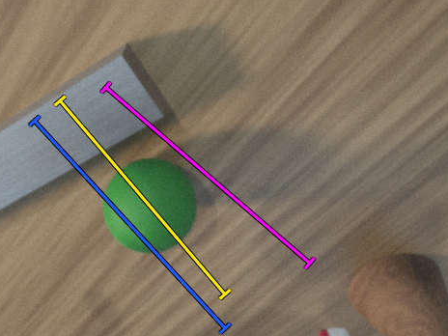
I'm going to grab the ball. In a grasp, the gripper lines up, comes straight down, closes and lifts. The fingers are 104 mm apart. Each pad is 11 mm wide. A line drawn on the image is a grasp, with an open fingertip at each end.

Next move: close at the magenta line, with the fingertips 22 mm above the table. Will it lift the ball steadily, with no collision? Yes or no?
No
